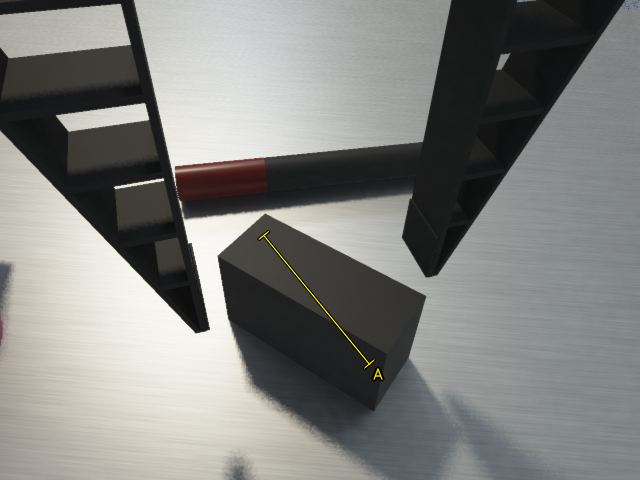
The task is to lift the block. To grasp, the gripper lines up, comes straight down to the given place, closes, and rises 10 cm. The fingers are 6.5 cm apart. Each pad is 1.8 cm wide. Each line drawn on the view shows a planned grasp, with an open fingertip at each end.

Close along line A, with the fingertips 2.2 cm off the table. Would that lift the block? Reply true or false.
false
